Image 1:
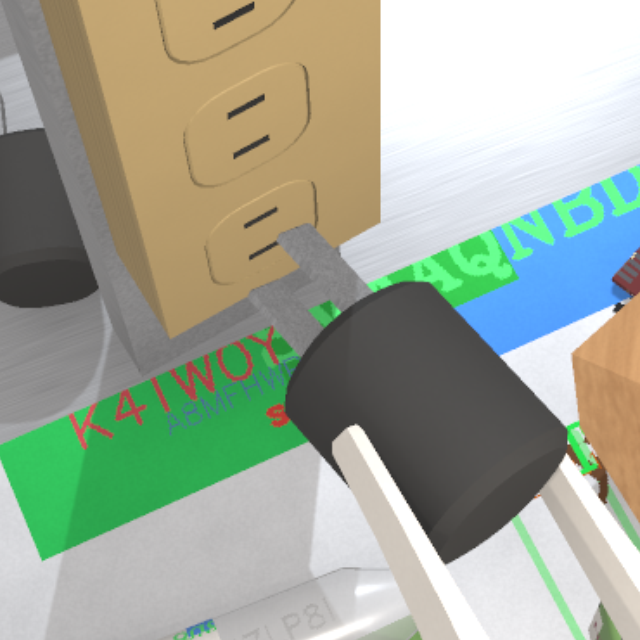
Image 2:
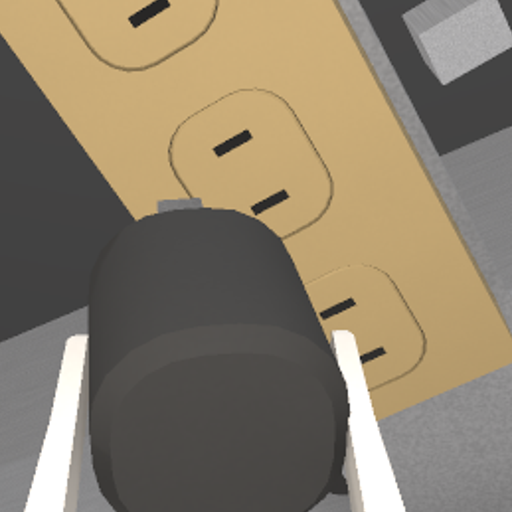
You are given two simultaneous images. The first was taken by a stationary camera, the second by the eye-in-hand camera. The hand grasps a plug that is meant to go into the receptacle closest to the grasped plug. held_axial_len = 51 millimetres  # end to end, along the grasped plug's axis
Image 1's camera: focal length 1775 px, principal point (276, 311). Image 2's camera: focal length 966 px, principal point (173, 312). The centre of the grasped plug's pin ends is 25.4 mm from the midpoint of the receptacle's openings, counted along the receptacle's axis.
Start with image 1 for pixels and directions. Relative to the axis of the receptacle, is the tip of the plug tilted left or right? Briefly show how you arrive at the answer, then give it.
Tip at (276, 258)
50 mm back along its center line: (498, 504)
If it were straight, that would be at (457, 532)
The difference has a component of 49.6 px right
At about 7.14 px/mm, that's 49.6 / 7.14 = 6.9 mm
Its rear end leans asin(6.9 / 50) = 8° that way, so its tip points left
So: left

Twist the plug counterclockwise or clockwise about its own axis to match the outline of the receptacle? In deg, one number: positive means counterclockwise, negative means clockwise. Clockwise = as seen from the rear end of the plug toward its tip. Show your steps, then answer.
Across its tip, its midline runs from (261, 264) to (291, 253)
Matched to the receptacle, that would run from (260, 271) to (293, 246)
So it's rolled about 30° clockwise
So: 30

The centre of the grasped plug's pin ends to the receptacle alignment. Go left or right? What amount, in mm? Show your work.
Tip at (276, 258), receptacle at (248, 127)
Gap along the axis ≈ 25.4 mm
Pushed straight in, it lands at (194, 134)
Its miss has a component of 49.0 px left
Scale that way ≈ 6.34 px/mm
Offset = 49.0 / 6.34 = 7.7 mm
So: right, 7.7 mm

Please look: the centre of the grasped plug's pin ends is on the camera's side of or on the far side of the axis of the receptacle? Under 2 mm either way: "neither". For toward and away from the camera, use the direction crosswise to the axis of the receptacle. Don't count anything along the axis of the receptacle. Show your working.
Image 1: tip at (276, 258), receptacle at (248, 127)
Image 2: tip at (180, 243), receptacle at (251, 173)
Let g be the gap along the axis, d the offset away from image 1's camera, and s the offset to the right in image 1
s ≈ -7.7 mm
In image 1 it looks 18.6 mm out along the axis: 0.89 g + 0.46 d + 0.01 s = 18.6
In image 2 it looks -11.2 mm across the axis (right is positive): 0.62 d + 0.79 s = -11.2
Solving: g = 25.3 mm, d = -8.3 mm
So: camera's side
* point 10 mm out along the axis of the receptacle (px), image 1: (280, 173)
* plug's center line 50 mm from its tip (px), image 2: (222, 447)
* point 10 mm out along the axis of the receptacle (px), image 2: (253, 200)
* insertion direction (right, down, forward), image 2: [0.04, -0.55, 0.84]
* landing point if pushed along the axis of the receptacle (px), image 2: (184, 169)

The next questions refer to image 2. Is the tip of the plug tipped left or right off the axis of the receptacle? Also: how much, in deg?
left, 7 degrees
